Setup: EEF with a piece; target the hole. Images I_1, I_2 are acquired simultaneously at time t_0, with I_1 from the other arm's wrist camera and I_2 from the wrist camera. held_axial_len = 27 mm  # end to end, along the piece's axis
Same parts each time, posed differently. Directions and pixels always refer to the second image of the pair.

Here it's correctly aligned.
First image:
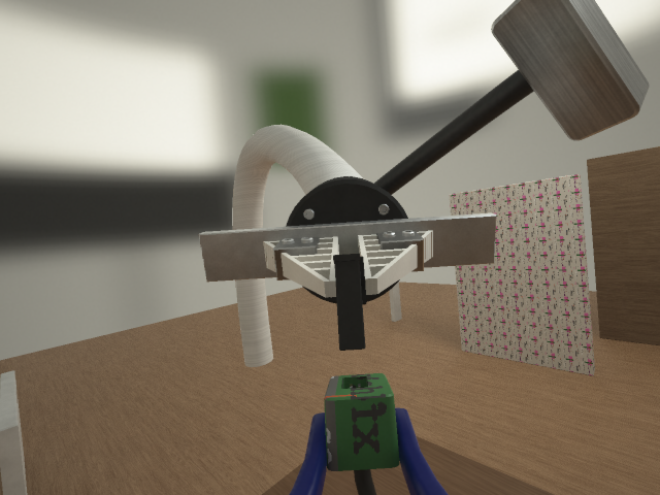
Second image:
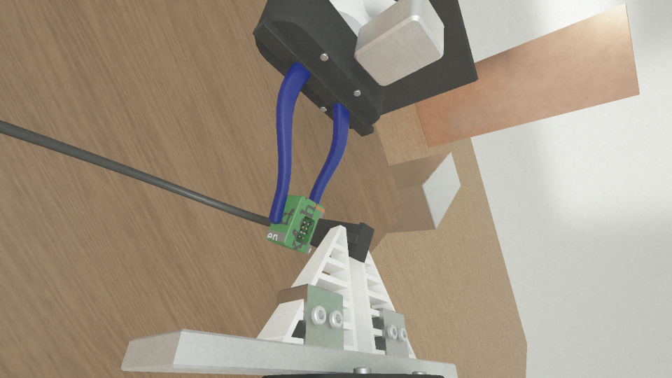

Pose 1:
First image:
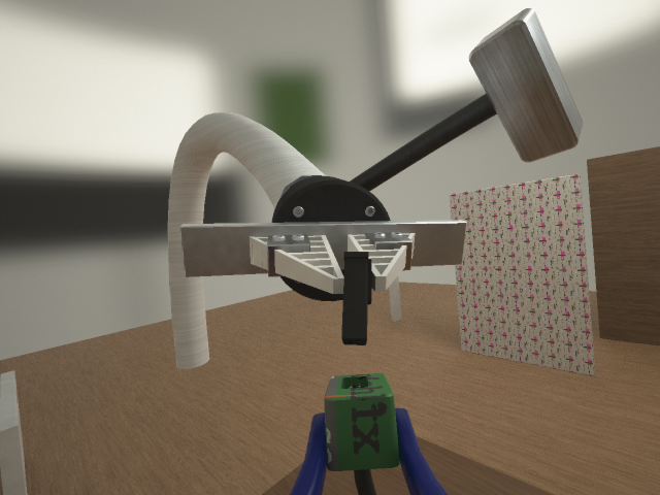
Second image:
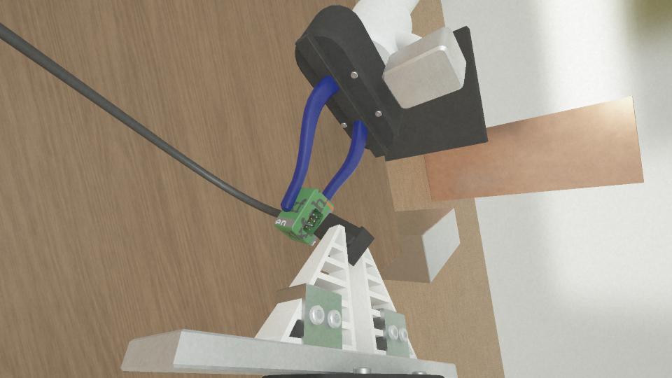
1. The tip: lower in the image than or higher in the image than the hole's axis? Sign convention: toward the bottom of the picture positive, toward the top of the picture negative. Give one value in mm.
0.9

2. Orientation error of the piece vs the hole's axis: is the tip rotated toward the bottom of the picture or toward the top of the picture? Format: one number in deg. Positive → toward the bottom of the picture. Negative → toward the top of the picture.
-11

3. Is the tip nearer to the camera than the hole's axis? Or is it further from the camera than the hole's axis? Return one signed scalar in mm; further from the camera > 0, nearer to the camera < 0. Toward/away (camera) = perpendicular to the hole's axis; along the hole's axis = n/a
-1.2

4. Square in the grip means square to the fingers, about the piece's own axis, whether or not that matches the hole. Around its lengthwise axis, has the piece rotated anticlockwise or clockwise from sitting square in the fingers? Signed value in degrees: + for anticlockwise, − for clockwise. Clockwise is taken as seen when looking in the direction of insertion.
-12

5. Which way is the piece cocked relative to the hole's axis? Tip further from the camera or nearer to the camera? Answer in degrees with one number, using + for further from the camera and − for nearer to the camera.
11
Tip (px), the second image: (326, 226)
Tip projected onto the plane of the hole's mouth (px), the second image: (311, 223)

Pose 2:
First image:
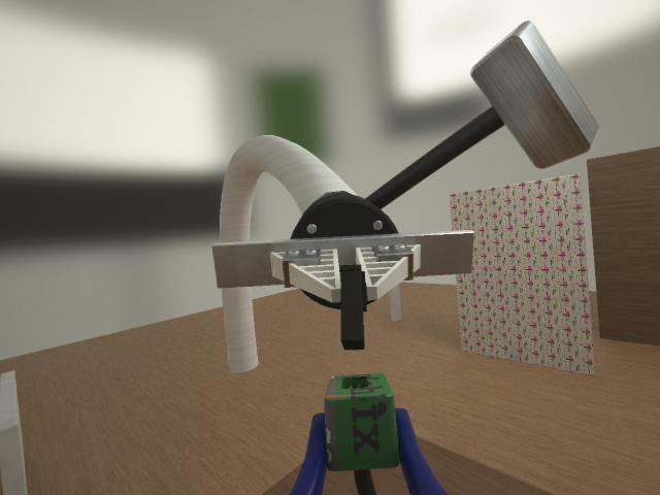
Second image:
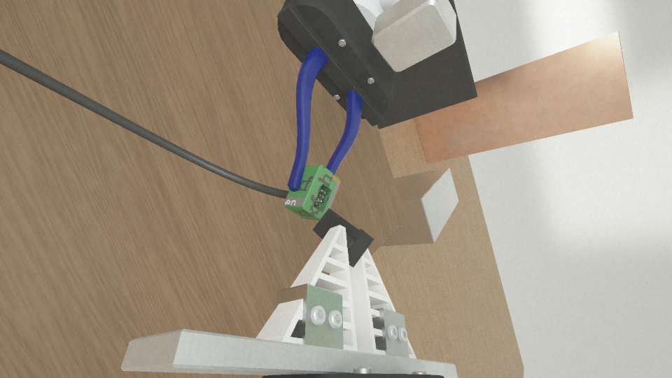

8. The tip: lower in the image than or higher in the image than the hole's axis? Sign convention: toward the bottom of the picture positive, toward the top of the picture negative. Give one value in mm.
11.7

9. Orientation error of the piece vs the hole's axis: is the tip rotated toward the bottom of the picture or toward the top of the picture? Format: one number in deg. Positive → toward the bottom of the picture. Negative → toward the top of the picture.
-19

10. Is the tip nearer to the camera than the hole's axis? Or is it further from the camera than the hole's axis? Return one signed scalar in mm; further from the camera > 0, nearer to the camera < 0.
-4.8

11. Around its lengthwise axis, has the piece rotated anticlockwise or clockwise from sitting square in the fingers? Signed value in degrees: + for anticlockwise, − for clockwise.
-5

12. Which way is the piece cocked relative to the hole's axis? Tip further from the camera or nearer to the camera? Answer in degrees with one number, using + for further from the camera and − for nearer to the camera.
10
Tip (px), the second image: (325, 222)
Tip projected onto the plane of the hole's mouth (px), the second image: (313, 220)

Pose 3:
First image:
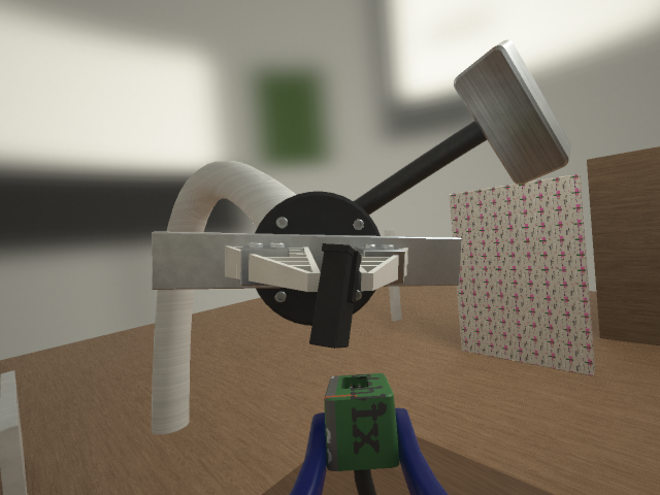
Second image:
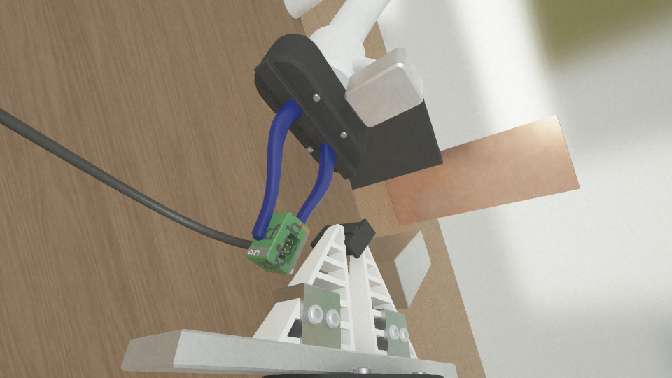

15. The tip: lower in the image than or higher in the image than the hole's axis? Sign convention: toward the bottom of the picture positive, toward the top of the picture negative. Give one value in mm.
-4.3

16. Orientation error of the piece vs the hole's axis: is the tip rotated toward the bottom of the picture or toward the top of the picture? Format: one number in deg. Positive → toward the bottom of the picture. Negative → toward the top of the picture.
2

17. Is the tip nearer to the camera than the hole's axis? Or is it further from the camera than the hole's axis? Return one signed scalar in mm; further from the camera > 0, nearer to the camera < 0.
9.5

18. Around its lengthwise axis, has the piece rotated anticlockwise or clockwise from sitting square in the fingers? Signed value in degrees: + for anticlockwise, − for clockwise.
-28

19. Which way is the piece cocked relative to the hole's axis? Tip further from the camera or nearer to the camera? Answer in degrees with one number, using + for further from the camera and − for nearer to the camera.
12
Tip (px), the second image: (322, 240)
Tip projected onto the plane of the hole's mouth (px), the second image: (304, 240)

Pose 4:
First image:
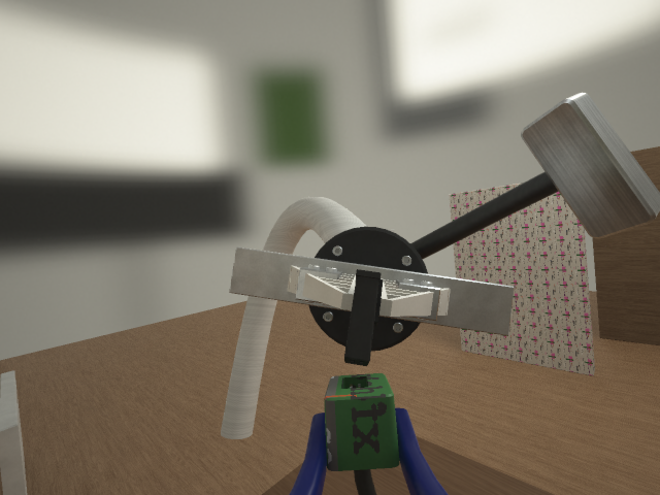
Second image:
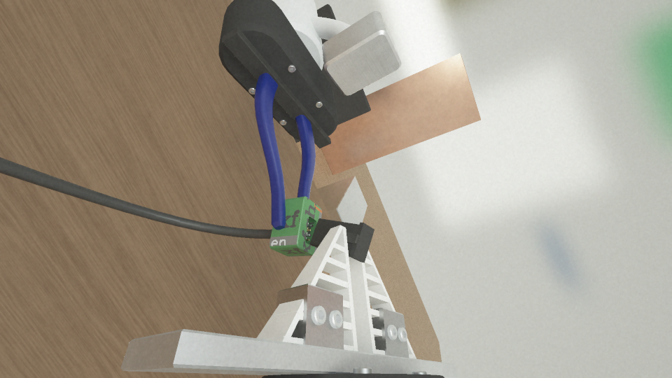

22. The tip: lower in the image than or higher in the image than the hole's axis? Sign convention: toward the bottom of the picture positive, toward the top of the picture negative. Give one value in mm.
1.3

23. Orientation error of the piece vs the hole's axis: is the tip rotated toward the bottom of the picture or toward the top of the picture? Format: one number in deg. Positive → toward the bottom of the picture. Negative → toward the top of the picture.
-11

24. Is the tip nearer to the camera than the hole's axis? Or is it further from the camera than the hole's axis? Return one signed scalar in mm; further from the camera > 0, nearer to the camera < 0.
-1.4

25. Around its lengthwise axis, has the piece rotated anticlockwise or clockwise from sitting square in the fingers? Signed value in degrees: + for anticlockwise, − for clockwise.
0

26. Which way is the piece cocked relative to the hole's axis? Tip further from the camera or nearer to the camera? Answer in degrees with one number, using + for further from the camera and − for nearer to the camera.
18
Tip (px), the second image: (319, 233)
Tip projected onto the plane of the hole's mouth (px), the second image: (309, 234)
